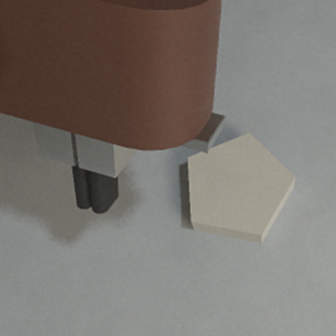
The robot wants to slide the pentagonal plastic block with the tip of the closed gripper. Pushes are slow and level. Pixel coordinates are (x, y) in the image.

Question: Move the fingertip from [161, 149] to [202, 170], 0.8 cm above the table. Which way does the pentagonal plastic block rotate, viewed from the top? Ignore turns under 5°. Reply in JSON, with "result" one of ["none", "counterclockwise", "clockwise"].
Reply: {"result": "none"}
